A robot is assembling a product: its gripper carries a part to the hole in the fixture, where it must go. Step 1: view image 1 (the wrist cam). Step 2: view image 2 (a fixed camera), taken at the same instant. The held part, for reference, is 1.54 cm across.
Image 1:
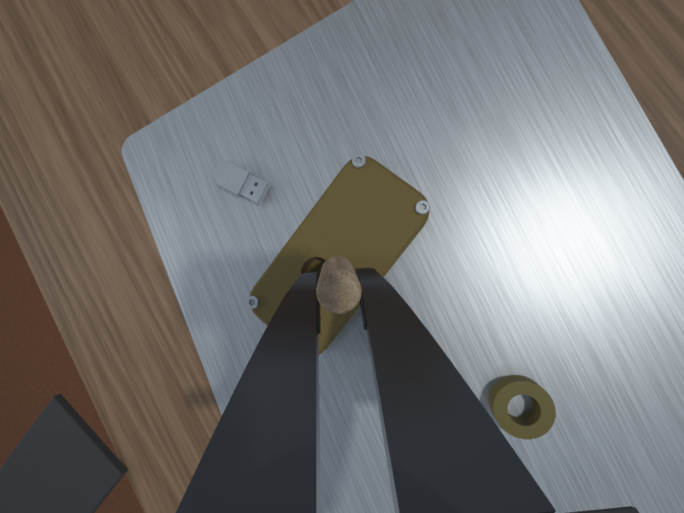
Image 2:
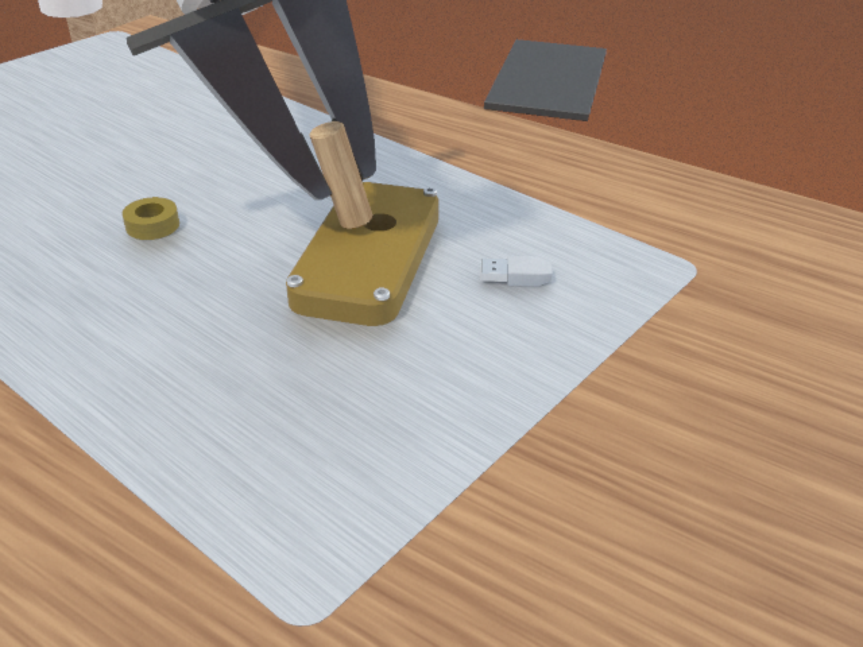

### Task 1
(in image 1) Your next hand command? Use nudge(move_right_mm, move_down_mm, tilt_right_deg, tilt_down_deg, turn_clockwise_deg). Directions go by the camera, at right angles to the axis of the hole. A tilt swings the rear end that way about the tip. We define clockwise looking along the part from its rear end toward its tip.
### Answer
nudge(-11.4, 0.6, -12, -7, 0)
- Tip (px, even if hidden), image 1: (337, 272)
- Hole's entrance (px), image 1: (316, 273)
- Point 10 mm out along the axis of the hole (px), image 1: (310, 273)
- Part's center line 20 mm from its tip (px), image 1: (337, 279)
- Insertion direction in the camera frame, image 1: [0.19, 0.03, 0.98]
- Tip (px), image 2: (356, 220)
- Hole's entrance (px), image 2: (379, 222)
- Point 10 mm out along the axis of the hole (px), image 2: (379, 203)
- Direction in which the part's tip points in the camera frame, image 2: [0.24, 0.78, 0.58]
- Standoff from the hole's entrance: 4 mm
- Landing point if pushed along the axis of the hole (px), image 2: (357, 228)
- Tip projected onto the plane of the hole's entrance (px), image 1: (339, 271)

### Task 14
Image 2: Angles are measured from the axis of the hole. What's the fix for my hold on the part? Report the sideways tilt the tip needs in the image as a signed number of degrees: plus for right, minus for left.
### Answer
-14°

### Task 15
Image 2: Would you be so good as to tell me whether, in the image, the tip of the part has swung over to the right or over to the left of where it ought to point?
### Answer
It has swung 14° over to the right.

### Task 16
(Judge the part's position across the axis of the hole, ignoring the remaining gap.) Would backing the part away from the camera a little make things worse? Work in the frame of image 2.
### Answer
No

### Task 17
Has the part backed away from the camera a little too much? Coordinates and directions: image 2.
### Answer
No
